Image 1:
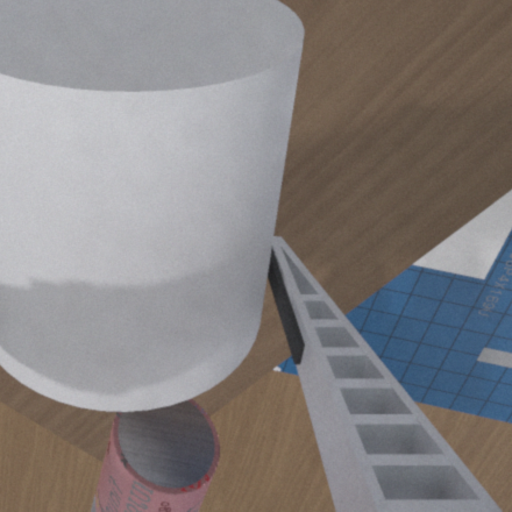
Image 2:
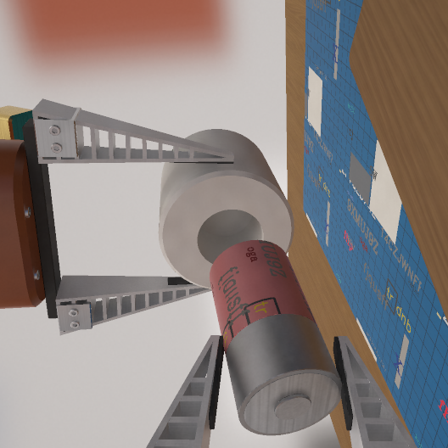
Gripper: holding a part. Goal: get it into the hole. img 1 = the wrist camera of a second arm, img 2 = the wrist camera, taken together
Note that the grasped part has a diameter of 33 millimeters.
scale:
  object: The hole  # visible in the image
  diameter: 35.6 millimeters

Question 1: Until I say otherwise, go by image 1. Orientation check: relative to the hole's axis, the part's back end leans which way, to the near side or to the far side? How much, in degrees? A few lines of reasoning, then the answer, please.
Leading end at (166, 436)
30 mm back along its center line: (148, 489)
If it were straight, that would be at (162, 497)
The difference has a component of 6.1 px to the far side
At about 3.09 px/mm, that's 6.1 / 3.09 = 2.0 mm
Its back end leans asin(2.0 / 30) = 4° that way, so its leading end points to the near side
Final answer: 4 degrees to the far side
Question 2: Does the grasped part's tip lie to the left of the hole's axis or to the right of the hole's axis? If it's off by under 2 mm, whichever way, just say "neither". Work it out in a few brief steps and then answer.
Leading end at (166, 436), hole at (109, 288)
Gap along the axis ≈ 58.6 mm
Pushed straight in, it lands at (177, 288)
Its miss has a component of 68.0 px right
Scale that way ≈ 3.83 px/mm
Offset = 68.0 / 3.83 = 17.8 mm
Final answer: Right
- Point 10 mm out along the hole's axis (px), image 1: (108, 316)
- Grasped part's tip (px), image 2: (249, 271)
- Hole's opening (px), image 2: (230, 239)
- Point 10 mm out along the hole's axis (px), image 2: (232, 248)
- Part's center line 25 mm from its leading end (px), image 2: (264, 317)
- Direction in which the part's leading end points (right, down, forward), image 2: [-0.24, -0.58, 0.78]
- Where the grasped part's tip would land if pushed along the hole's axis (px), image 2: (233, 209)
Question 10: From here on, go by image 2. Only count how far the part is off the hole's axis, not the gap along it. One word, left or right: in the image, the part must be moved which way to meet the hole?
left
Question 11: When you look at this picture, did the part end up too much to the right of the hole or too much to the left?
right
